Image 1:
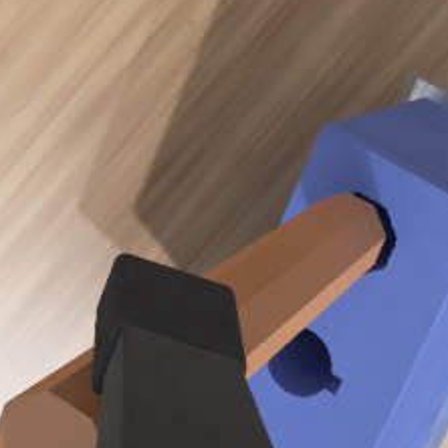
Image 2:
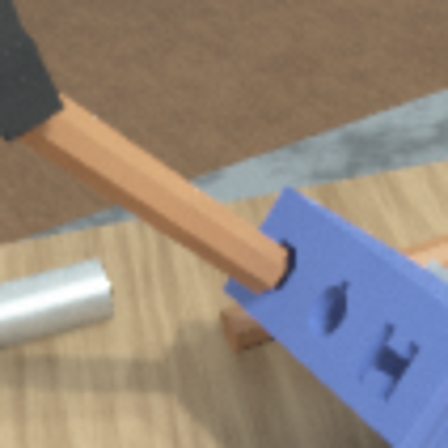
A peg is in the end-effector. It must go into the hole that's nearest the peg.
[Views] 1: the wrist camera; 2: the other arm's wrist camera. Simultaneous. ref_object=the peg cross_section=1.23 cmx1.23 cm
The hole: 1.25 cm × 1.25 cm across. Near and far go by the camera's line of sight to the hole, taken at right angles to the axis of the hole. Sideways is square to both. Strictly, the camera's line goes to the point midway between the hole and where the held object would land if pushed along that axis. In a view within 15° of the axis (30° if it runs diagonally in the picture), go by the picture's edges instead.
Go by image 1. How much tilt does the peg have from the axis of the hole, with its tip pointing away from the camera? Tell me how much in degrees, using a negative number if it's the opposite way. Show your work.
If it were straight, the peg would be seen about 23° from end-on
It's seen about 21° from end-on
Its back end leans 23 - 21 = 2° closer to the camera, so its tip points farther from the camera
=> +2
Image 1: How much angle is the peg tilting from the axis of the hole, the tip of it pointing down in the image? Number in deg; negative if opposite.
-4
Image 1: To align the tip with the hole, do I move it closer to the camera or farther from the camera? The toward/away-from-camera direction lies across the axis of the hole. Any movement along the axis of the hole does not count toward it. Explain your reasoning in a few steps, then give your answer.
Image 1: tip at (345, 232), hole at (356, 233)
Image 2: tip at (266, 268), hole at (275, 267)
Let g be the gap along the axis, d the offset away from image 1's camera, and s the offset downward in image 1
s ≈ -1.0 mm
In image 1 it looks 1.4 mm out along the axis: 0.39 g + 0.92 d + 0.01 s = 1.4
In image 2 it looks 1.8 mm out along the axis: 0.79 g - 0.45 d - 0.41 s = 1.8
Solving: g = 2.1 mm, d = 0.6 mm
=> Closer
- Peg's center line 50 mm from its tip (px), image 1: (231, 320)
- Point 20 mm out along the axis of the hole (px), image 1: (310, 257)
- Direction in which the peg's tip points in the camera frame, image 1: [0.44, -0.04, 0.90]
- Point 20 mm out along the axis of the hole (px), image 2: (213, 234)
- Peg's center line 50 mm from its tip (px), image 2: (110, 163)
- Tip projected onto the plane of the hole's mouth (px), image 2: (272, 271)
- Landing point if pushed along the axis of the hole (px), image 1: (350, 229)
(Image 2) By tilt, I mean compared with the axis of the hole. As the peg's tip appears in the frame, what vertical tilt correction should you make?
Tip tilted up
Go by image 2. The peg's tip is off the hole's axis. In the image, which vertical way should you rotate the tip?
Up
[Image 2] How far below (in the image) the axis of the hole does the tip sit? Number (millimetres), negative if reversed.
+1.2
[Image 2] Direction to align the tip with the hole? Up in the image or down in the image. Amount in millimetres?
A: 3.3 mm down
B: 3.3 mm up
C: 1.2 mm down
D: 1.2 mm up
D
